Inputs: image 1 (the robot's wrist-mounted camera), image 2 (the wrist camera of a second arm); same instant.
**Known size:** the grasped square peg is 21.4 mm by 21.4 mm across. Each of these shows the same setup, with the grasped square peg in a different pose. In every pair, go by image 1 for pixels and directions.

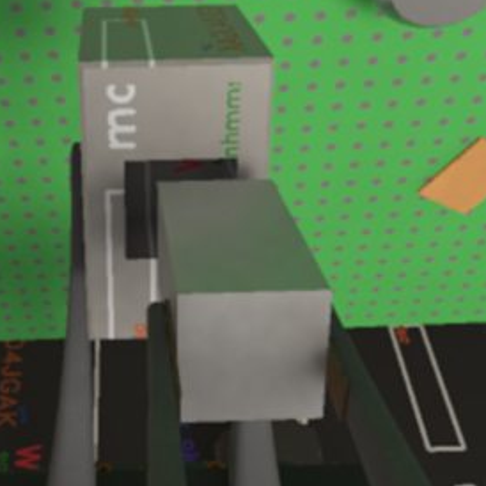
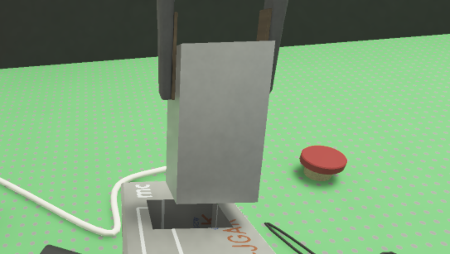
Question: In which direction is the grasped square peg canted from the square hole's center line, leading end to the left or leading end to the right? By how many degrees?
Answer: 0.7° left
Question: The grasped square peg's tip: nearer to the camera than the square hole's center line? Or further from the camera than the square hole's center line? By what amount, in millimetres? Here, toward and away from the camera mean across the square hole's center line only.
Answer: 2.4 mm further
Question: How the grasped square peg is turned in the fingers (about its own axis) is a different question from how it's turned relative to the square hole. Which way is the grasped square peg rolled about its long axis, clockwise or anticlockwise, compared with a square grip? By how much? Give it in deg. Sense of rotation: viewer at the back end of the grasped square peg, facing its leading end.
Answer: 0.0°
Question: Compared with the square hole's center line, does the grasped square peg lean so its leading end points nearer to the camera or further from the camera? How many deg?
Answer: 2.3° further
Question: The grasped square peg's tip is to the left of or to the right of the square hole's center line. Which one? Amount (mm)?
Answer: 5.3 mm right
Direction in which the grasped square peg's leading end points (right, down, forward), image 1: [-0.02, -0.32, 0.95]
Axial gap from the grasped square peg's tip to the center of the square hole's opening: 7.2 mm

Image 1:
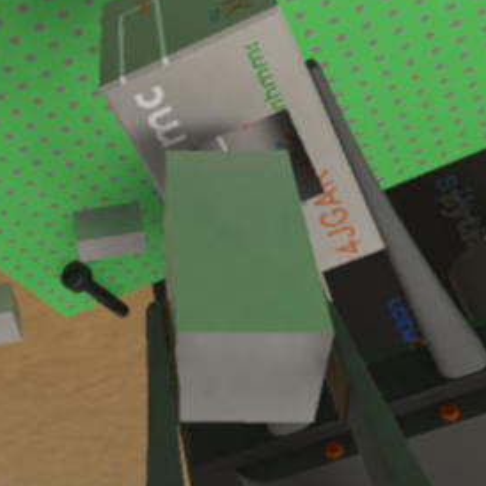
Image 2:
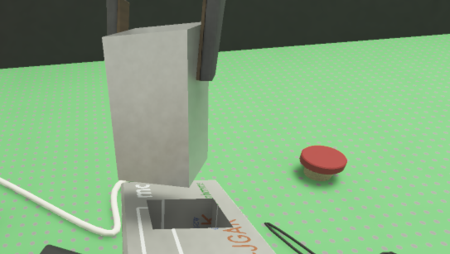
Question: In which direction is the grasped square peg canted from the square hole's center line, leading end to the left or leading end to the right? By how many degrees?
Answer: 3.2° right
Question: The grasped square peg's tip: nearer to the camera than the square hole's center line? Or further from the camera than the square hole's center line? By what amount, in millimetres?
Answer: 5.0 mm nearer
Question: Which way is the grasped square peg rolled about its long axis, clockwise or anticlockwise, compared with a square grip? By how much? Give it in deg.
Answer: 0.2° anticlockwise
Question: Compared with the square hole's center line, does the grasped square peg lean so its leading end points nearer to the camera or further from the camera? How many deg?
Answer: 7.4° nearer
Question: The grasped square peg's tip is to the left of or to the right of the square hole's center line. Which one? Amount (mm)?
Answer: 7.0 mm left
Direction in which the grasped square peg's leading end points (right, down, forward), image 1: [0.02, -0.60, 0.80]
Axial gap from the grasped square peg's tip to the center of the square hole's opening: 12.0 mm

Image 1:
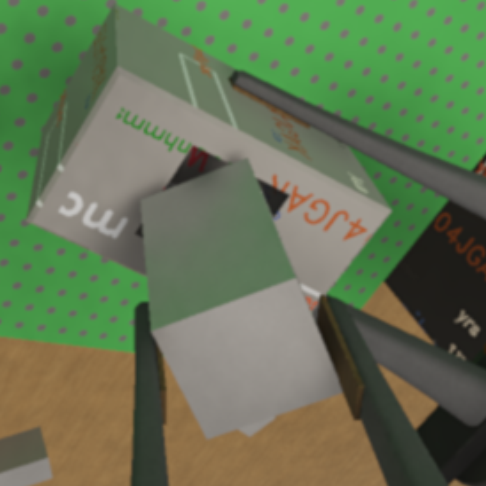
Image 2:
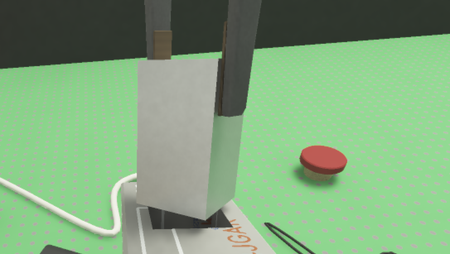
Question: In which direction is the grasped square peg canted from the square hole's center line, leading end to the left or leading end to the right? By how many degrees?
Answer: 0.0°
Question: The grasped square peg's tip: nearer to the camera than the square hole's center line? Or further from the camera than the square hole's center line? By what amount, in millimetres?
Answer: 0.0 mm
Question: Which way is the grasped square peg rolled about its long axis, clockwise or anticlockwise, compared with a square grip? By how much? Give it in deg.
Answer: 22.8° anticlockwise
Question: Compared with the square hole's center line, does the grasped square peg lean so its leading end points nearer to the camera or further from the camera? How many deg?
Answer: 1.3° further
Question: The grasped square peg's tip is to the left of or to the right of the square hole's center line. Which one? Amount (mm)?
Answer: 0.0 mm
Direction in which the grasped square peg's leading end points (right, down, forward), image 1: [-0.01, -0.37, 0.93]
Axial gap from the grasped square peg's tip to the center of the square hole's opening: 4.0 mm
